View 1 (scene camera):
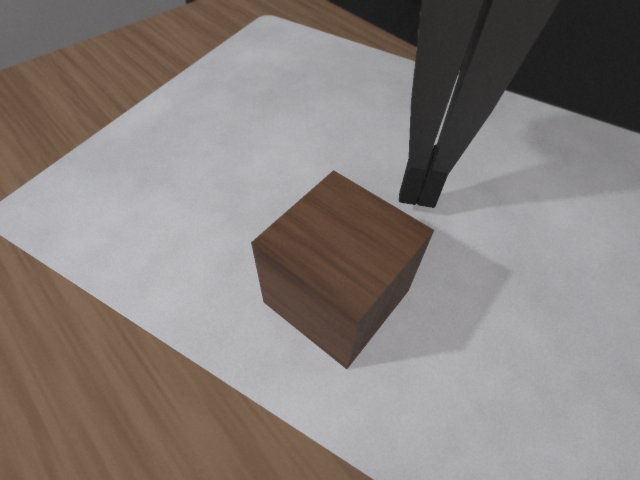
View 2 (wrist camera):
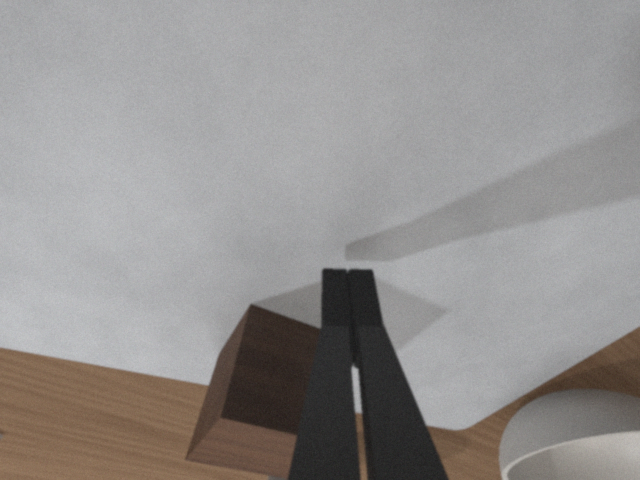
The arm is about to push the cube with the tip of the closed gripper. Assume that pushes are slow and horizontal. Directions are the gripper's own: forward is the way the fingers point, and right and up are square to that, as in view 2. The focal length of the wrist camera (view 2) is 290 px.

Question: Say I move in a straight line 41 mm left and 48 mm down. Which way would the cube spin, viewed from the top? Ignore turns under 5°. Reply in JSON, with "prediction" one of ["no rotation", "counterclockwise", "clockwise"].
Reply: {"prediction": "counterclockwise"}
